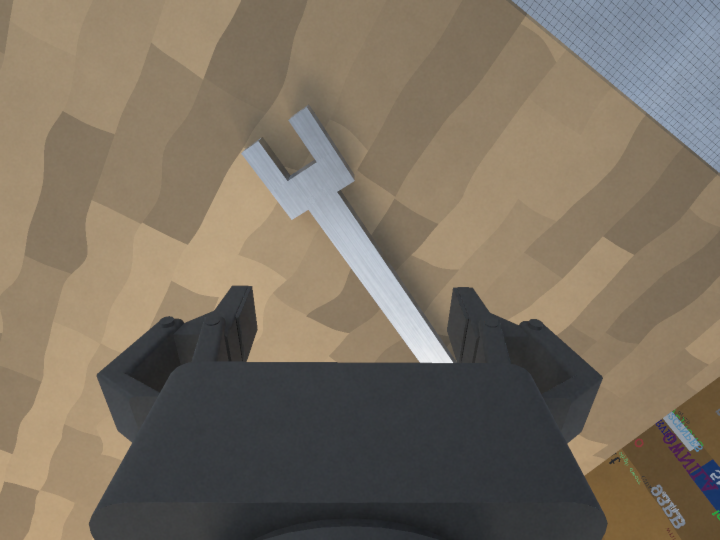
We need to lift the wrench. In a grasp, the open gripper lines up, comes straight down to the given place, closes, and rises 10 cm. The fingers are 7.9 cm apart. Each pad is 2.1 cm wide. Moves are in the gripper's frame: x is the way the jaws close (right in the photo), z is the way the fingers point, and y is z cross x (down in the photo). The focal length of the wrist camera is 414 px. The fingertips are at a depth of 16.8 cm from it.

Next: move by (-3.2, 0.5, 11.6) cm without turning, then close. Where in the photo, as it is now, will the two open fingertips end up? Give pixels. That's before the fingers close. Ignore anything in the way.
(244, 214) and (365, 215)

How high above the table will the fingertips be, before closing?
0.8 cm

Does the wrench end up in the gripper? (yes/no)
no

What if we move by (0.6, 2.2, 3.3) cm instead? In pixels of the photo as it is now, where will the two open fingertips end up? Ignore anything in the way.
(285, 306) and (442, 307)

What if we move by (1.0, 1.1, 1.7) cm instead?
(287, 307) and (460, 308)

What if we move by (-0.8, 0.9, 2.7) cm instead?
(252, 291) and (418, 292)

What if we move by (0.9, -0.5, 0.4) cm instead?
(278, 292) and (470, 294)
